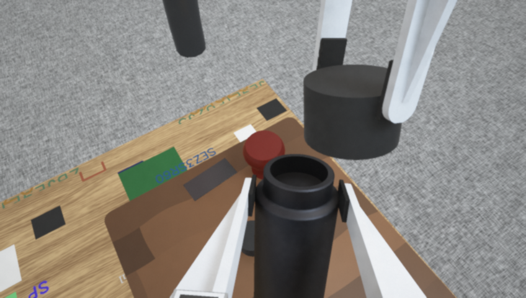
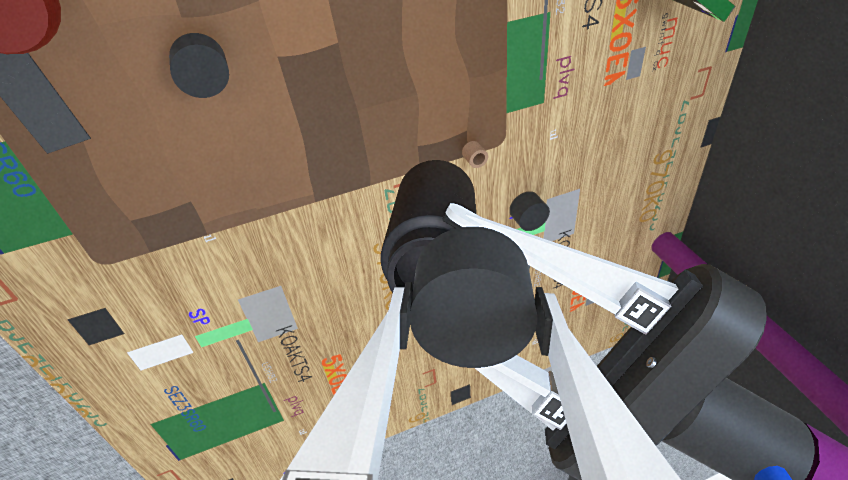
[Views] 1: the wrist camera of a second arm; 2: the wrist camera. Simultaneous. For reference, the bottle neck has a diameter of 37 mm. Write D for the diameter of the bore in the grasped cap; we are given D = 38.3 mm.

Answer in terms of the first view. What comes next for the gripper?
Tilt the grasped cap's tail end 4.8° to the right and 2.9° further from the camera, pivoting on its leading end. Move the grasped cap 0.0225 m to the left and 0.0049 m further from the camera. Then guide it straight on.
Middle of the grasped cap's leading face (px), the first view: (350, 136)
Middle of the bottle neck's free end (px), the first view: (298, 170)
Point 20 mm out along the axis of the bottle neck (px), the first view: (301, 135)
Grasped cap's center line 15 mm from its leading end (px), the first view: (352, 105)
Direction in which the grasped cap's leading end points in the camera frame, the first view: [0.07, 0.86, 0.51]
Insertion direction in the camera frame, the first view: [-0.02, 0.88, 0.48]
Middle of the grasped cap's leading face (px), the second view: (471, 275)
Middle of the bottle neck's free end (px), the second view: (428, 277)
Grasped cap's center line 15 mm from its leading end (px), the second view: (472, 299)
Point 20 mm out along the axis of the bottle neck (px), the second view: (426, 301)
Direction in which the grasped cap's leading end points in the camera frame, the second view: [0.06, -0.52, 0.85]
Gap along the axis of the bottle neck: 0.0249 m
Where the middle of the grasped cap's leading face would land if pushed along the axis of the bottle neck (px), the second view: (470, 246)
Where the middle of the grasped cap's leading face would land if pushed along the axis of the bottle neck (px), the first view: (342, 181)

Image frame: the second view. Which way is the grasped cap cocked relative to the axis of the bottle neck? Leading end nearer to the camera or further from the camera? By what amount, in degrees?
Nearer, 5.6°

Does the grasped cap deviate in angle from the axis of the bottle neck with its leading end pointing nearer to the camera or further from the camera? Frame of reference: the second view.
Nearer
